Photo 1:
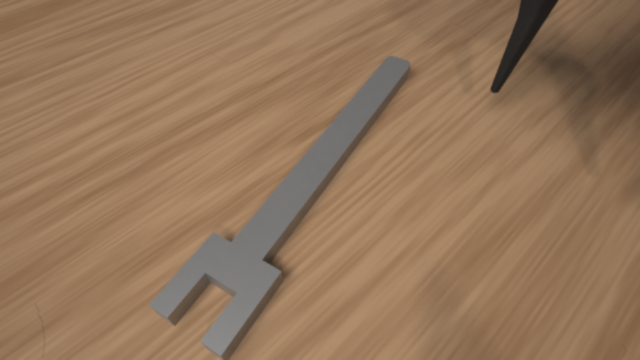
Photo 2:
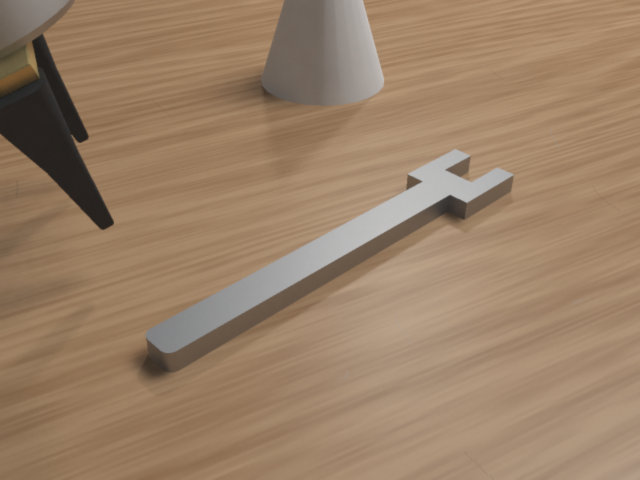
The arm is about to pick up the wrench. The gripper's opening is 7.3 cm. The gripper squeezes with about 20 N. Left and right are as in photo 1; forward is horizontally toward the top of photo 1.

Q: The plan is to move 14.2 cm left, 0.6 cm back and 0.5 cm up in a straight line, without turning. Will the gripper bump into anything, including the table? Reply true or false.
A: false
